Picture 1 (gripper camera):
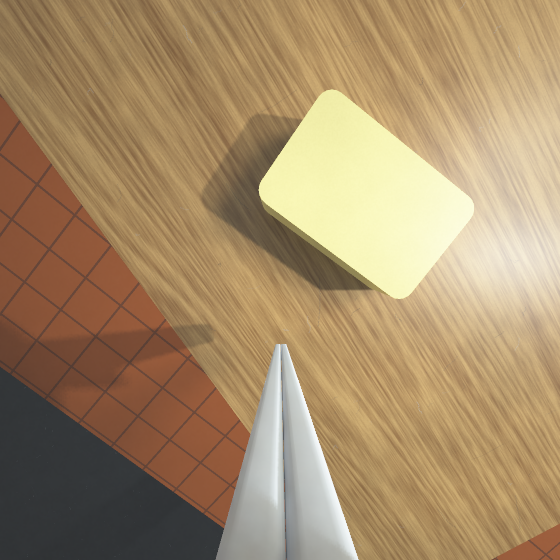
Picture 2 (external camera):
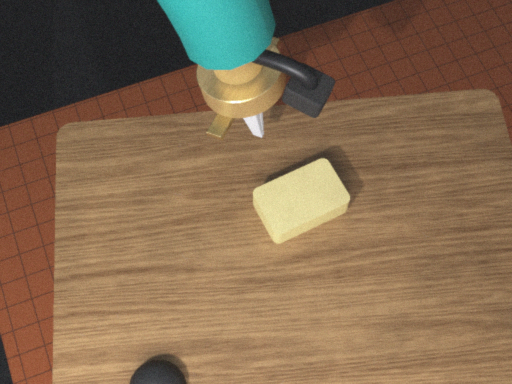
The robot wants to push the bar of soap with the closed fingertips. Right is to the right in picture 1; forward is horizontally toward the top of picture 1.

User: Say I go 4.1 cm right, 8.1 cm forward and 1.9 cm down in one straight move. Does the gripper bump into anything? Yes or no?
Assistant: Yes
